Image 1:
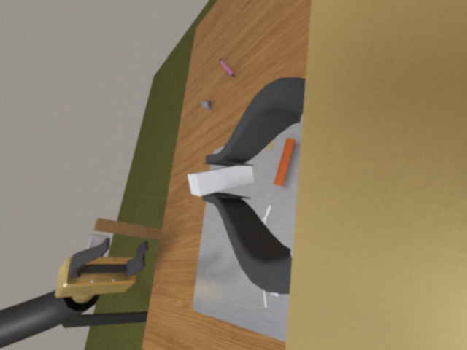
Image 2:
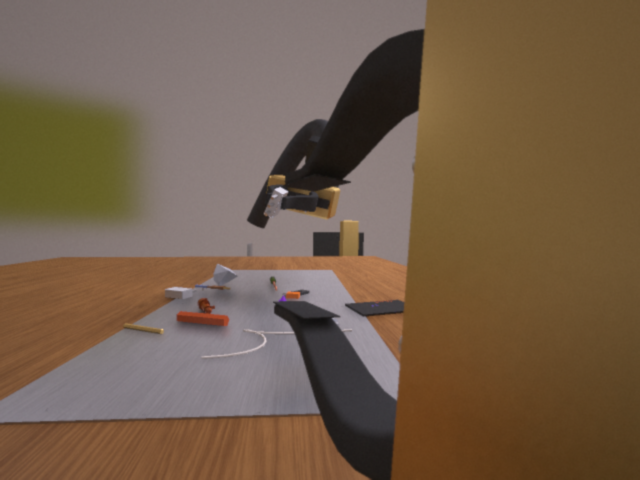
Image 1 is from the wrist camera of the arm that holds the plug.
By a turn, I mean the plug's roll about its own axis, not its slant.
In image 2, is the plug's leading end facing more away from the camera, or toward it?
Toward
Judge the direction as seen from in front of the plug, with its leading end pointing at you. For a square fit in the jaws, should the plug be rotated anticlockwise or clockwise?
Anticlockwise
